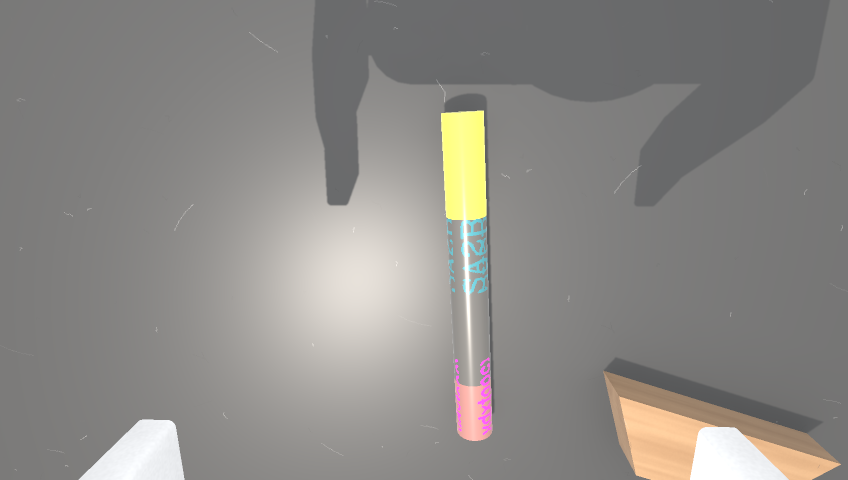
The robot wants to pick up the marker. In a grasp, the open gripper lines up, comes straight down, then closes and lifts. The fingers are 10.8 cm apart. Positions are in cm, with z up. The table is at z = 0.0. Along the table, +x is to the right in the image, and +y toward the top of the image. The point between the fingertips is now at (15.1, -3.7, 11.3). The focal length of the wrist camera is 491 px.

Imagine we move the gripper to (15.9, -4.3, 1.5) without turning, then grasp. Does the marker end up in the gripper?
No

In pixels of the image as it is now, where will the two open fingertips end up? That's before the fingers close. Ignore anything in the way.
(321, 307) and (587, 309)

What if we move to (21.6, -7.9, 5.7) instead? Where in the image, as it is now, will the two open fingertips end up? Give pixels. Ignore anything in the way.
(463, 452) and (782, 457)

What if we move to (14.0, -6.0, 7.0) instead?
(224, 426) and (572, 431)
